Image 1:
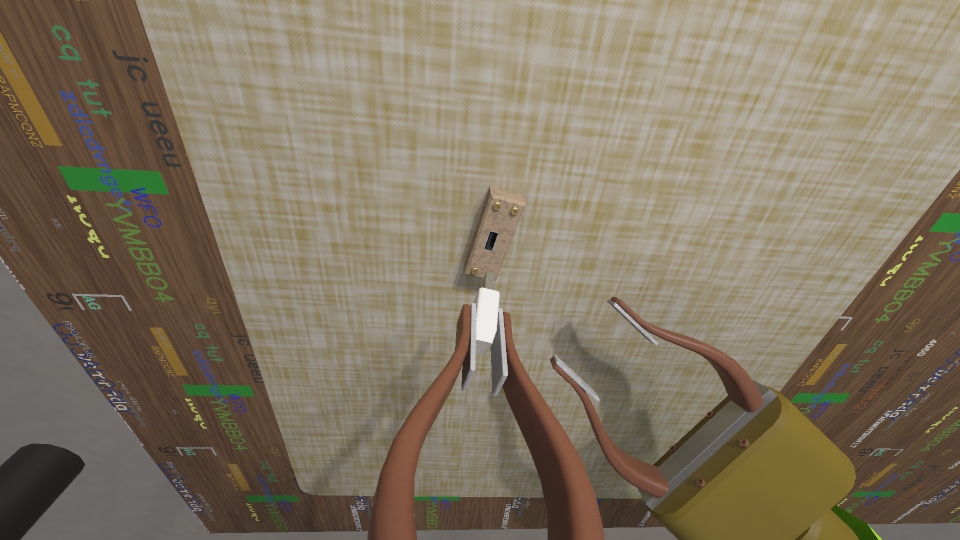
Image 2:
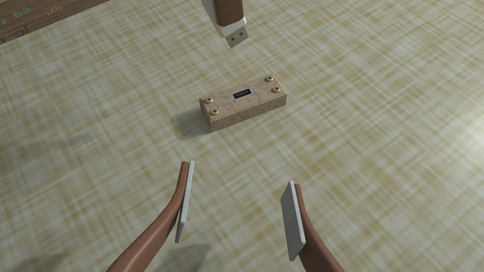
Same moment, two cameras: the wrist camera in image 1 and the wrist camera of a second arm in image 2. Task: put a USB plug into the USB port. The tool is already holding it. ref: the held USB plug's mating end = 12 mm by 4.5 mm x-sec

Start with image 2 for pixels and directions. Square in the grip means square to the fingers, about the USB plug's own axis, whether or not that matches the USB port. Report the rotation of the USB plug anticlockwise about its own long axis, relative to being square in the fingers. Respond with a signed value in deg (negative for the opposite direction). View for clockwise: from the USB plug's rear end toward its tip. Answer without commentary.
0

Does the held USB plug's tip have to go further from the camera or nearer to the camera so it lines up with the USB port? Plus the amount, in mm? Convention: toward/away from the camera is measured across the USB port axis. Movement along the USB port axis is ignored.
4.0 mm nearer

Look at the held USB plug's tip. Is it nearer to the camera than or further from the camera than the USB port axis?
Further

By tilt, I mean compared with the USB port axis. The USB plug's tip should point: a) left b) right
a

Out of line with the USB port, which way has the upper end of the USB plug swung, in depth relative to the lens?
Toward the lens

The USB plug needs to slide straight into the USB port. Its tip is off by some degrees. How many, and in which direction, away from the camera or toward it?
5 degrees, away from the camera.

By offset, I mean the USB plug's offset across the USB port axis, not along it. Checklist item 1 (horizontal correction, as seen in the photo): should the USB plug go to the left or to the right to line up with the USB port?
Right
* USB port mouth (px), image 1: (491, 241)
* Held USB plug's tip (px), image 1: (487, 278)
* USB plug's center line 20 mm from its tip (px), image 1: (484, 312)
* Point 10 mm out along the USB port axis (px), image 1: (492, 249)
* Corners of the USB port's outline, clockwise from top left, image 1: (490, 231), (498, 233), (491, 250), (484, 249)
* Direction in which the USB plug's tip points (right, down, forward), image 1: [0.09, -0.75, 0.65]
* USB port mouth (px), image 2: (242, 93)
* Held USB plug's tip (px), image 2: (238, 40)
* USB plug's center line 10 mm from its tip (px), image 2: (232, 28)
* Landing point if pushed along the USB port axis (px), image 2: (240, 89)
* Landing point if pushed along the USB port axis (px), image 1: (484, 238)
